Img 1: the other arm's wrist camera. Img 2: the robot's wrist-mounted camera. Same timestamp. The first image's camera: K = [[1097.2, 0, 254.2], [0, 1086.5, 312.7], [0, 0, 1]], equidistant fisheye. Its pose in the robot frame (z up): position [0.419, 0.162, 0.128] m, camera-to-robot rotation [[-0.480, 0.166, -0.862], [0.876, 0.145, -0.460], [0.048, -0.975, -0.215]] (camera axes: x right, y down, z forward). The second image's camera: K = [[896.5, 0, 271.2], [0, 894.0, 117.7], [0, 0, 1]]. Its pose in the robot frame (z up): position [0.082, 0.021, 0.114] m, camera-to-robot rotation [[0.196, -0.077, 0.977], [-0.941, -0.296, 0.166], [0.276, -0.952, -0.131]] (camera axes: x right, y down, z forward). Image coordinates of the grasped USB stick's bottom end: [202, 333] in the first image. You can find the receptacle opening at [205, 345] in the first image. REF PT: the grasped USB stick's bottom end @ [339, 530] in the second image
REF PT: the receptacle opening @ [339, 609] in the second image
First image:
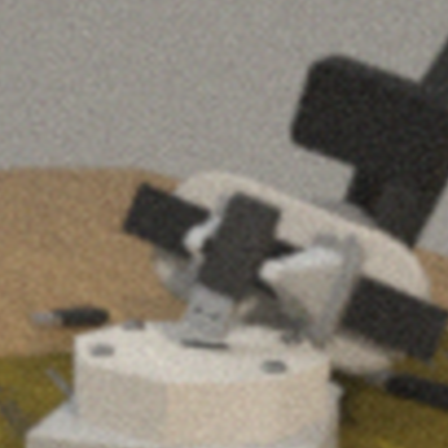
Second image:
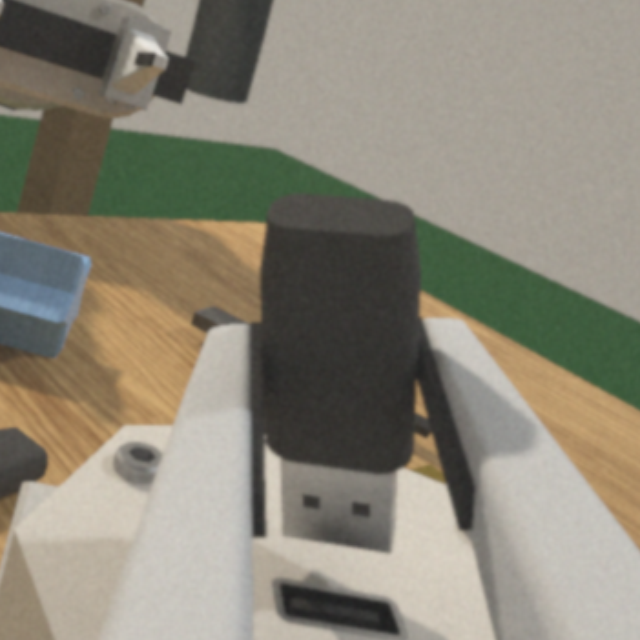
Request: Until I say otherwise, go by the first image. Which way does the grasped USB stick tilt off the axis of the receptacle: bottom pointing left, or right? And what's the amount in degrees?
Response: Left, 20.5°
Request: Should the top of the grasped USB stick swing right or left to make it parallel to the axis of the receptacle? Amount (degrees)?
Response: Left, 20.5°
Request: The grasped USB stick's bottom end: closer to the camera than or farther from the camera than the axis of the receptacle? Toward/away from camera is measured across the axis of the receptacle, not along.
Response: Closer
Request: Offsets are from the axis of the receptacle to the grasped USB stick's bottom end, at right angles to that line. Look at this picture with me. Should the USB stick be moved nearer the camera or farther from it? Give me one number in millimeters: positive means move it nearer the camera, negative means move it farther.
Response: -6.1 mm
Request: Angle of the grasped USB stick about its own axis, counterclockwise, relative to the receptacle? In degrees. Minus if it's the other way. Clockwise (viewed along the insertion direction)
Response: -18.3
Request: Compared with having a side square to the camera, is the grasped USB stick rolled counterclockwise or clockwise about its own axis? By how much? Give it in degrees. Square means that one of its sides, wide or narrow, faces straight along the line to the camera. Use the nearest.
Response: Hard to tell from this view: somewhere between 48.0° clockwise and 3.0° clockwise. I'd look again from closer, or from another side.
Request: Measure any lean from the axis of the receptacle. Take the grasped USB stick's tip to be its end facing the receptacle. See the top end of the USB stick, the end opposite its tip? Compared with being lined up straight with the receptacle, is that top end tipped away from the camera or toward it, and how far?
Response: Away from the camera, 7.3 degrees.
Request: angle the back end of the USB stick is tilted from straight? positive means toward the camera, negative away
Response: -7.3°
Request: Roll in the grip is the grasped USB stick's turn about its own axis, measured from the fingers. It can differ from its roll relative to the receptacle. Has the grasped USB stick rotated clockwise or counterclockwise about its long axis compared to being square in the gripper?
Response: Clockwise
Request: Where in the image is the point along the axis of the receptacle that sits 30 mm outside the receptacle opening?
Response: [210, 237]
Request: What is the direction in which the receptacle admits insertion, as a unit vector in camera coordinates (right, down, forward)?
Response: [-0.05, 0.98, 0.21]
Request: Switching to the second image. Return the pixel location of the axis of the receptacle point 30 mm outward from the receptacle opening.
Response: [425, 343]
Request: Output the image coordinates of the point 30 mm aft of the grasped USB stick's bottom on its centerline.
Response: [340, 294]
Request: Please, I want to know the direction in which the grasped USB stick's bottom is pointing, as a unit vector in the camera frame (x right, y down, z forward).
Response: [0.02, 0.93, 0.36]
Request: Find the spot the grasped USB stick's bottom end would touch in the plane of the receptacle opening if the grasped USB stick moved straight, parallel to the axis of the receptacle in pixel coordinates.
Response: [326, 569]
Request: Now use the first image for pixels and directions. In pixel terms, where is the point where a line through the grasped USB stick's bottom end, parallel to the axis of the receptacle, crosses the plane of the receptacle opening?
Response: [201, 351]
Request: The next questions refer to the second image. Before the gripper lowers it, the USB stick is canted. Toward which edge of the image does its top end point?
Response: Left
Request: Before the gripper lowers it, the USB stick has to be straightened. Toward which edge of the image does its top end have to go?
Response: Right
